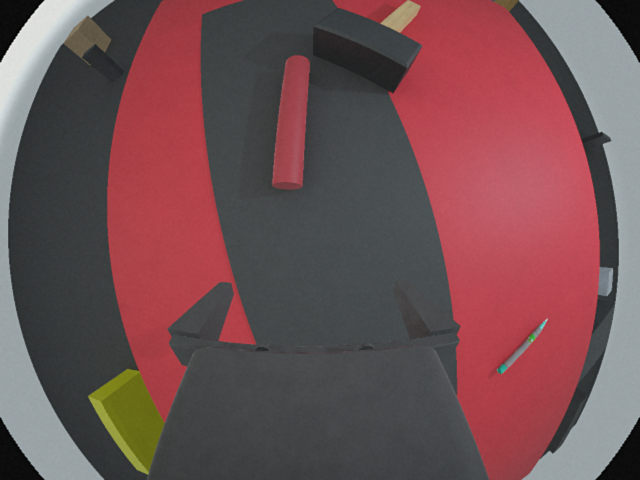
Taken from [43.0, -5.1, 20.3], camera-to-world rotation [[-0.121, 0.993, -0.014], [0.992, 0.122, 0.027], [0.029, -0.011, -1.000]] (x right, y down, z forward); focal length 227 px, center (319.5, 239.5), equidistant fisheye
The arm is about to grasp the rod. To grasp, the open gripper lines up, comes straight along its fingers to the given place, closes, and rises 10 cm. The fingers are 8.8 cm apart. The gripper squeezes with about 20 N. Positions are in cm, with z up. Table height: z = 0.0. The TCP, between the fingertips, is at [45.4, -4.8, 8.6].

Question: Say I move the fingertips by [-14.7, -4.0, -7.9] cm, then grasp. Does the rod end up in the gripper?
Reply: Yes

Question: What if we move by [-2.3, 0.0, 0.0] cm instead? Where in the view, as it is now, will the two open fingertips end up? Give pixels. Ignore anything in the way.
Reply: [236, 246] and [400, 245]

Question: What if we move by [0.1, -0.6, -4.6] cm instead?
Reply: [246, 275] and [365, 275]

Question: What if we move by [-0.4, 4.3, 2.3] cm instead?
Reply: [312, 305] and [482, 291]

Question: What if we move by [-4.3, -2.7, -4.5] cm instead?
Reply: [226, 214] and [345, 212]
